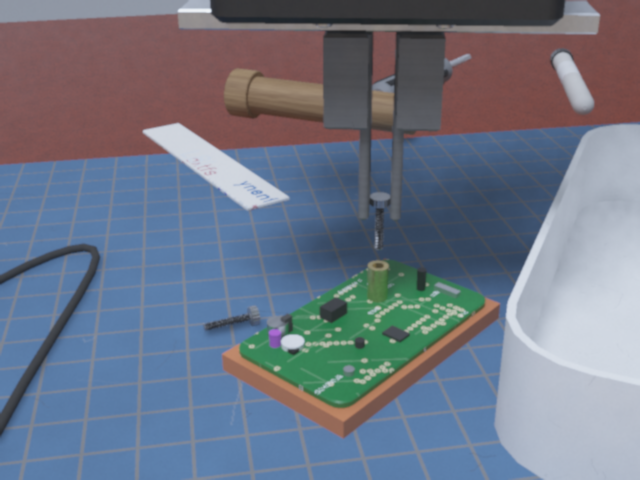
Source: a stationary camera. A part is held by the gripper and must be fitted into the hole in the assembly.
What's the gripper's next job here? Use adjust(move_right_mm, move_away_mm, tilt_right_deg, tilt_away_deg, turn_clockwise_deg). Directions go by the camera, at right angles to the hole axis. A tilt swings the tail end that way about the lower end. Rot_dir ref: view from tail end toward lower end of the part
adjust(0.0, 0.1, 0, 0, 0)
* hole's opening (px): [378, 265]
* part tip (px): [378, 248]
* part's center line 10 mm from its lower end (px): [379, 222]
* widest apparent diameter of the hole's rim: 12 px
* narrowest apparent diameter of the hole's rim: 6 px
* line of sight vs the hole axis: 61 degrees
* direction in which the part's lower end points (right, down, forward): [0.01, 0.89, 0.45]
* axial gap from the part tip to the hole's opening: 7.0 mm
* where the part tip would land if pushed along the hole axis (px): [378, 265]
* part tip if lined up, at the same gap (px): [378, 248]
